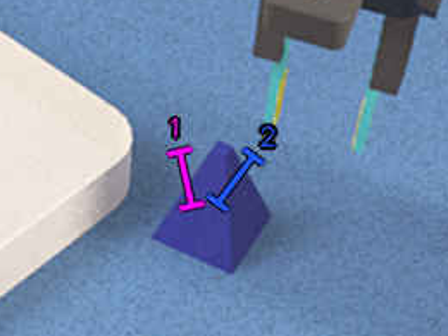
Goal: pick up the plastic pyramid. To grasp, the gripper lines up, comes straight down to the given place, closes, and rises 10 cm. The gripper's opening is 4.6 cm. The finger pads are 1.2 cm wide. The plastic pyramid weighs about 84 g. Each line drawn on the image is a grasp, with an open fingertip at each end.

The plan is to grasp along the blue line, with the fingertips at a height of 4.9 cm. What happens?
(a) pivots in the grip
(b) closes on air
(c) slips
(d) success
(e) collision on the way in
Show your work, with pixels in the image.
Open fingertips: (217, 203) and (253, 156)
Way in: clear.
The fingers overlap it by 2.2 cm from their tips.
Width at the pads: 2.3 cm
Once gripped, the pads press on it about 20° from head-on.
Weight: about 84 g
Center of mass: (214, 204), 0.9 cm horizontally from the middle of where it's gripped
The pads can hold that.
Answer: d
